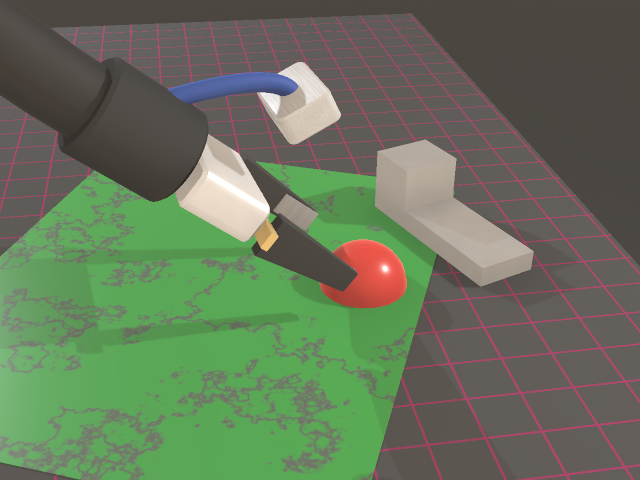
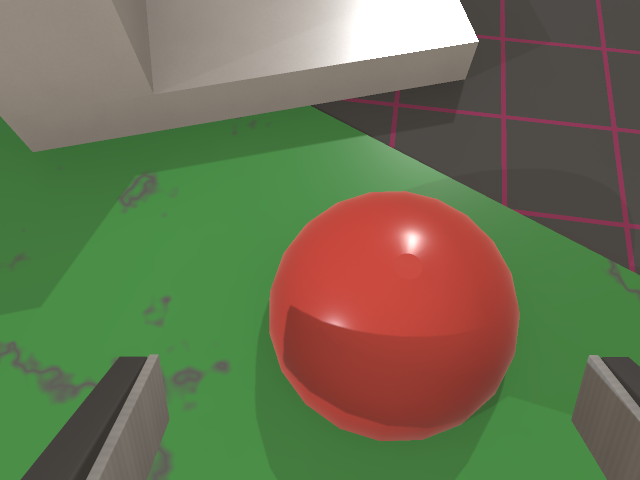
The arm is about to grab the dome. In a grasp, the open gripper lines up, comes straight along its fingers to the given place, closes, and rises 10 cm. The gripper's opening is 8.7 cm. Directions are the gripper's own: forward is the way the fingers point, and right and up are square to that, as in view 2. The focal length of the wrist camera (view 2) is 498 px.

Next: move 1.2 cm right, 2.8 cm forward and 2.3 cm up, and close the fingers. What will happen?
It slips out of the fingers as they lift.

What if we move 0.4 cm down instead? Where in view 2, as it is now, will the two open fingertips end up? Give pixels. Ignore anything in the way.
(167, 401) and (574, 402)
